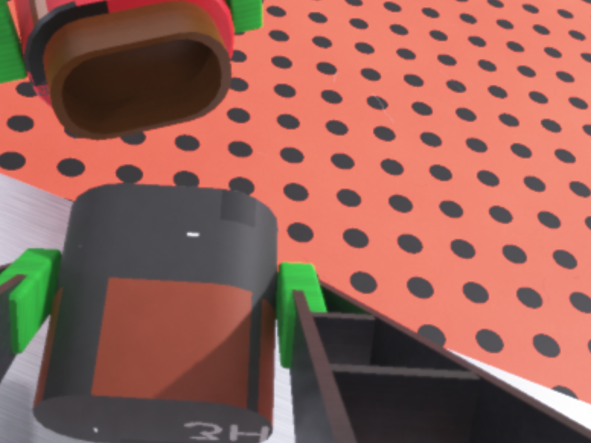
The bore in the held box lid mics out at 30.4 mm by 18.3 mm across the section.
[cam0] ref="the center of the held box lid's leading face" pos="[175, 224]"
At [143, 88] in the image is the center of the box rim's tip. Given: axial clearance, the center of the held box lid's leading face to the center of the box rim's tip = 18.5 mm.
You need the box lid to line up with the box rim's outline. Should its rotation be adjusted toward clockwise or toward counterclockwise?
It should be adjusted toward counterclockwise.
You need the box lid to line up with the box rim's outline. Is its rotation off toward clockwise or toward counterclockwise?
It's off toward clockwise.
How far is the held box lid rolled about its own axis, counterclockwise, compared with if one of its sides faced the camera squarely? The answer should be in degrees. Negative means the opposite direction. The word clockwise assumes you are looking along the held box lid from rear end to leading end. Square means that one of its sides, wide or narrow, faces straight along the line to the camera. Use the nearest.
6
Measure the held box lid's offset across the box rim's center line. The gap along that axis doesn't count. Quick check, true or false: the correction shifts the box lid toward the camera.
True
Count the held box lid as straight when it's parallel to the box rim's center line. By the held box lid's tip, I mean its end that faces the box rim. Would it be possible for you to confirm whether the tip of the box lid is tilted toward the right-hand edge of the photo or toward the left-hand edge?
It is tilted toward the right-hand edge.
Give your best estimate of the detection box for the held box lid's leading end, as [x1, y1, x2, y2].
[72, 181, 277, 260]
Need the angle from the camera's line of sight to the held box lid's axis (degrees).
56°
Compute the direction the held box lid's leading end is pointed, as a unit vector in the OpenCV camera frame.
[0.05, -0.88, 0.47]
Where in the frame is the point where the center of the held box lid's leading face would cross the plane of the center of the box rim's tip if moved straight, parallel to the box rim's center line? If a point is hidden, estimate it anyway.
[152, 148]
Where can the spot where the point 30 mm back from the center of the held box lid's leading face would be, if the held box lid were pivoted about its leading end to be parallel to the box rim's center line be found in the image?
[223, 380]
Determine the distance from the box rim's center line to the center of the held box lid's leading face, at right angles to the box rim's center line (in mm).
13 mm
